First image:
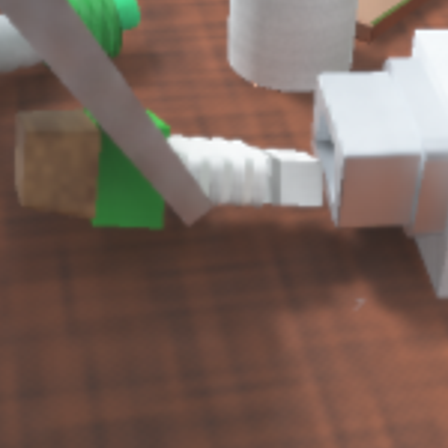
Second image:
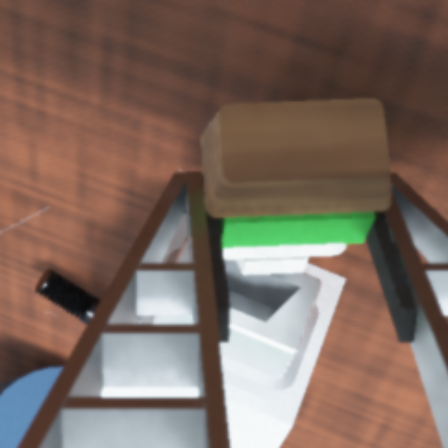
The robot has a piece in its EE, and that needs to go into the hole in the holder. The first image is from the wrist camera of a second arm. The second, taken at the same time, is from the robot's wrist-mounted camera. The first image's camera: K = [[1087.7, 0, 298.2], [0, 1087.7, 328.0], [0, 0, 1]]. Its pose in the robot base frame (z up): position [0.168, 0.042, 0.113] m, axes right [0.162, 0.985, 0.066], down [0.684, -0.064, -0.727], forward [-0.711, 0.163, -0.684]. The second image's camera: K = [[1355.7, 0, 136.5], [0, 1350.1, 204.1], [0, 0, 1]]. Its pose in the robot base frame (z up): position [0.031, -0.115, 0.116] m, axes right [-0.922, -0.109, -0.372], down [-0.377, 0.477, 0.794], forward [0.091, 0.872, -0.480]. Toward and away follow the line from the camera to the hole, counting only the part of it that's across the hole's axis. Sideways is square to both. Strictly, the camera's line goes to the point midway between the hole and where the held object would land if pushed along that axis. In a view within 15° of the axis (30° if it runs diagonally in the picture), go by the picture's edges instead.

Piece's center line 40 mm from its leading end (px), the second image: (299, 156)
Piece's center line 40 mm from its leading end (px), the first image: (56, 159)
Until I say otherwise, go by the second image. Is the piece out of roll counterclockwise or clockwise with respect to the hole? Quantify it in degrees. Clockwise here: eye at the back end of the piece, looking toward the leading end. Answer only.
Counterclockwise, 25°
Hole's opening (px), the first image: (326, 149)
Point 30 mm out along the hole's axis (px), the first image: (130, 157)
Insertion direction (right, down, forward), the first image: [0.98, -0.06, 0.16]
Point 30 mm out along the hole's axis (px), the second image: (281, 196)
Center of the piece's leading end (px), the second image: (271, 254)
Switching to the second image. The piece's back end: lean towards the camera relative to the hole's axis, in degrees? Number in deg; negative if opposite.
9
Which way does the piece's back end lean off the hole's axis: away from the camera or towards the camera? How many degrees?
Towards, 9°
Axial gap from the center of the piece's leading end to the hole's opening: 1.5 mm
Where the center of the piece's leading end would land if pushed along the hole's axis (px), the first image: (320, 176)
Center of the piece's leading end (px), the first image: (311, 177)
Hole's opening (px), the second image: (242, 288)
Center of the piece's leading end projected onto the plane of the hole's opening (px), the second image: (269, 259)
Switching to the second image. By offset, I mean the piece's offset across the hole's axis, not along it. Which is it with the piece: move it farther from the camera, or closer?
Move it closer to the camera, 6.7 mm.
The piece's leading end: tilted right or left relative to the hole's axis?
Right
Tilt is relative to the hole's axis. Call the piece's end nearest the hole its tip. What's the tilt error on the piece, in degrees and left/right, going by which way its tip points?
3° right
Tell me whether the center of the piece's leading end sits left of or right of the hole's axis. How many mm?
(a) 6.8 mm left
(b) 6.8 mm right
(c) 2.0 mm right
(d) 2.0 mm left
c
